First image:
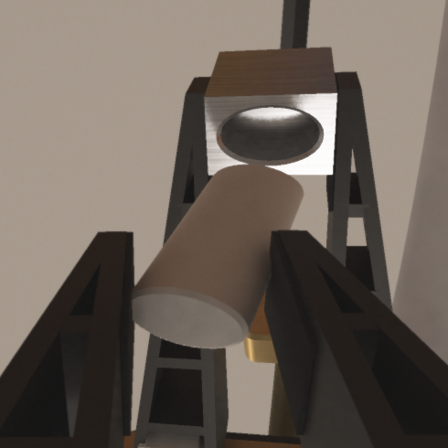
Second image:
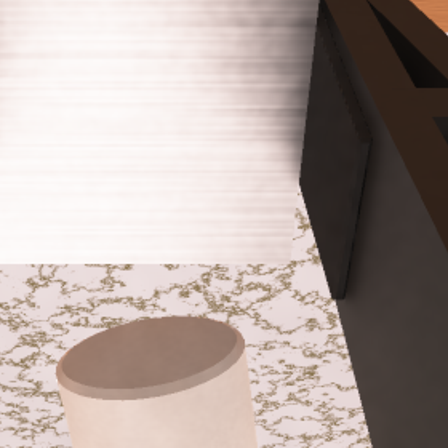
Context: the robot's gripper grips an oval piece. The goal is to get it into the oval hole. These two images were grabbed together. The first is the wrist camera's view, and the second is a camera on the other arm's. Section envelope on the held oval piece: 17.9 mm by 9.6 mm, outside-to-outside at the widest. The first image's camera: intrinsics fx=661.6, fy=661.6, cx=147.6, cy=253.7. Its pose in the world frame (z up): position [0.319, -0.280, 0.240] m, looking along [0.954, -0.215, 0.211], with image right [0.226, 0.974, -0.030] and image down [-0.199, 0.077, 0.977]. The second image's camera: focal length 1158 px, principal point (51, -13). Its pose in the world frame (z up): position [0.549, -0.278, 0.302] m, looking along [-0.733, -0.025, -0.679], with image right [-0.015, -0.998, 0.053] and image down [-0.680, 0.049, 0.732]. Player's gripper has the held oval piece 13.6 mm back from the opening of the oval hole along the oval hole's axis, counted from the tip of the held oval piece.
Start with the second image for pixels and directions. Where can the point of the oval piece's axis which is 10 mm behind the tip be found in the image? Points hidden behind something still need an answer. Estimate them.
(162, 425)
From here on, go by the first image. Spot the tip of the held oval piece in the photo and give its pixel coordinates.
(257, 186)
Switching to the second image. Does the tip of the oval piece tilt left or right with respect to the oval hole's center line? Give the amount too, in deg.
9° left
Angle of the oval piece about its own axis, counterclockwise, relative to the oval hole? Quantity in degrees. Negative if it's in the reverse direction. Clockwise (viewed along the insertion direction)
-4
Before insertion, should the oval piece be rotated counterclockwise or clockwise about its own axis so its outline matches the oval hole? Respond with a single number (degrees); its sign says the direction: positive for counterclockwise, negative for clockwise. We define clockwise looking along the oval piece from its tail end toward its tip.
4
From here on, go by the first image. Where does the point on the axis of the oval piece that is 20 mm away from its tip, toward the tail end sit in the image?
(230, 235)
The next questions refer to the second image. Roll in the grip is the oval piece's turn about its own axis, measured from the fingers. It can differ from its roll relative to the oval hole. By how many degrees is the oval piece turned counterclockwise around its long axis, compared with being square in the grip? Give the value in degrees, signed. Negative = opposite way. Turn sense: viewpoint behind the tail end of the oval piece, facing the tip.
0
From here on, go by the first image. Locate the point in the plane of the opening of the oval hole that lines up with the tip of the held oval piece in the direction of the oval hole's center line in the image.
(260, 156)
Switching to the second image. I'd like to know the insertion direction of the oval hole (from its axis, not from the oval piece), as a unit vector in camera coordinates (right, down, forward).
[0.00, -0.90, -0.43]
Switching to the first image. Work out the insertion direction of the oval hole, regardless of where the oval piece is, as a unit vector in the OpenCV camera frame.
[0.19, -0.55, 0.81]
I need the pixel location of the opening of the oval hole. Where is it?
(269, 136)
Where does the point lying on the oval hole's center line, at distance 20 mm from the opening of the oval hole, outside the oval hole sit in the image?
(264, 181)
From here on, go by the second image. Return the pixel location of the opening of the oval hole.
(131, 203)
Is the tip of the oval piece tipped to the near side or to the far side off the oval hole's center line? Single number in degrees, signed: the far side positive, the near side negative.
-4
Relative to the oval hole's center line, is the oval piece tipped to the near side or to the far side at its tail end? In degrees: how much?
4° to the far side
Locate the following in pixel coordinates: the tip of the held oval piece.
(148, 351)
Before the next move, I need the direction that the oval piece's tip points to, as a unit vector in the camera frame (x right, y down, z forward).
[-0.17, -0.86, -0.47]
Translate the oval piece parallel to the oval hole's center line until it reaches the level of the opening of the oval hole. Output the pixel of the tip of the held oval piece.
(154, 232)
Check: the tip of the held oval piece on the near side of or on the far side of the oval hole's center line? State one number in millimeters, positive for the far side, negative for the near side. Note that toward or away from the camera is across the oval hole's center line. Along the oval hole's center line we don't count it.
-4.2
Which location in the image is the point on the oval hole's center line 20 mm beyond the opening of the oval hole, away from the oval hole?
(125, 370)
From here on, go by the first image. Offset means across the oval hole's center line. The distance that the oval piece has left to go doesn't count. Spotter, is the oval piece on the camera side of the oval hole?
No
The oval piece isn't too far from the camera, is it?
Yes, it is.
